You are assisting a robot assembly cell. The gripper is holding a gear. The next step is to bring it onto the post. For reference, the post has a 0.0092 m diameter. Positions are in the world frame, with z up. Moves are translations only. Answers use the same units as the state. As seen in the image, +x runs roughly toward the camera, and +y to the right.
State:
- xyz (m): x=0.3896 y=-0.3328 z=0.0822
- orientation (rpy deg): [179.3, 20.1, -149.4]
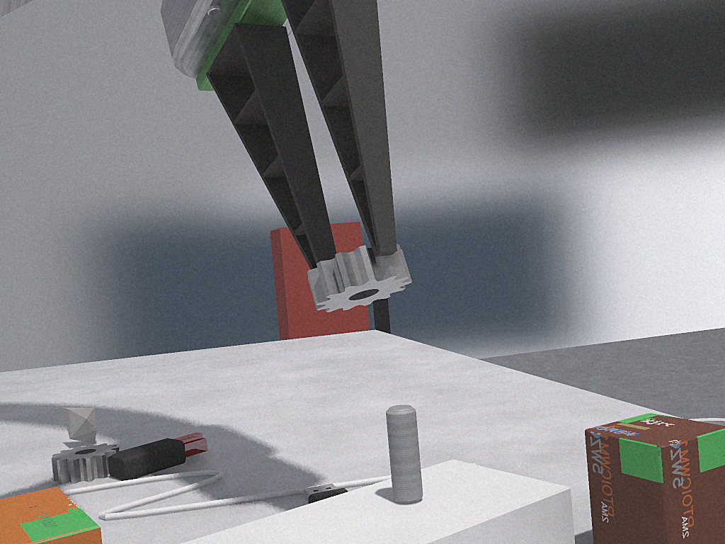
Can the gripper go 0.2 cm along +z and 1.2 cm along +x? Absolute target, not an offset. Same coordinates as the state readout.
x=0.4016 y=-0.3328 z=0.0842
